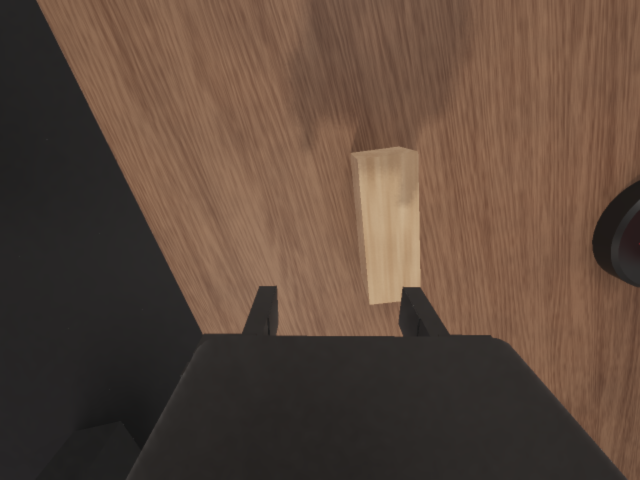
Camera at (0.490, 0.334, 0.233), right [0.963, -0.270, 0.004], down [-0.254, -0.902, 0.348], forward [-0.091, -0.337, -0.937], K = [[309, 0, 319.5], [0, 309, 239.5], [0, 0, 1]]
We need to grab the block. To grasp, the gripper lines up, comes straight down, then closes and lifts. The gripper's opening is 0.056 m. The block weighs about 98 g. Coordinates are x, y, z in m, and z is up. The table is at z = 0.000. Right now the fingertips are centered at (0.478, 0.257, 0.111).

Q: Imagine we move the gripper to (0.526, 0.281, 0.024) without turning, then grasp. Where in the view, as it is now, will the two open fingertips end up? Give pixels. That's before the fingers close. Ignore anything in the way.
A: (348, 189) and (430, 190)

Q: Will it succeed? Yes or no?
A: Yes

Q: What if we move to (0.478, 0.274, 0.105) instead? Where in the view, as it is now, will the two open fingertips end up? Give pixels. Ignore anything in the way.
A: (266, 267) and (388, 268)

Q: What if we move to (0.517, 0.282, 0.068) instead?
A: (340, 208) and (442, 209)

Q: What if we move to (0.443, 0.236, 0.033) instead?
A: (254, 281) and (330, 281)

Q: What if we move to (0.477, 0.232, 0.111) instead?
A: (291, 348) and (406, 349)

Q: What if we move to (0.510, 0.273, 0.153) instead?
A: (344, 312) and (528, 313)

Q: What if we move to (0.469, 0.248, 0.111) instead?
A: (265, 325) and (384, 325)

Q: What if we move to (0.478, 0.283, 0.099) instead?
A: (263, 244) and (383, 245)

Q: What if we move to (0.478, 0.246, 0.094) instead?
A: (289, 305) and (396, 305)
